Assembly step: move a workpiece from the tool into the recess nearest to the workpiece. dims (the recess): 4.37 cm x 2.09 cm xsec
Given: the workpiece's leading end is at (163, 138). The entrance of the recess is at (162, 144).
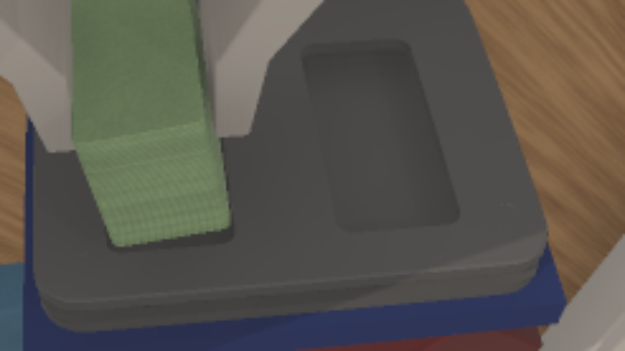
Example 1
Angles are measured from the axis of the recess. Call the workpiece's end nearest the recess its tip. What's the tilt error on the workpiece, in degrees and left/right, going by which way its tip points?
8° right
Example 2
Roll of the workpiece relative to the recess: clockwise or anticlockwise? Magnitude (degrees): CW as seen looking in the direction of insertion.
0°
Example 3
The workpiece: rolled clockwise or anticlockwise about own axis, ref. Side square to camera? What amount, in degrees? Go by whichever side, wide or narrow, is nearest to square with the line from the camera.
9° clockwise
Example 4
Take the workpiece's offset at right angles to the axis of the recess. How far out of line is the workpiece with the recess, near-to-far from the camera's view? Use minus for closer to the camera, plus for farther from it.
-4.3 mm
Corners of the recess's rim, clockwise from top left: (97, 61), (210, 51), (237, 242), (105, 254)
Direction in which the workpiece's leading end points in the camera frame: [0.21, 0.57, 0.79]
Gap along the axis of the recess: 6.4 mm
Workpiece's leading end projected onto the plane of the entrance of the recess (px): (165, 163)
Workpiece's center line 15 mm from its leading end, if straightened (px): (157, 73)
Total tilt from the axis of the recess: 8°
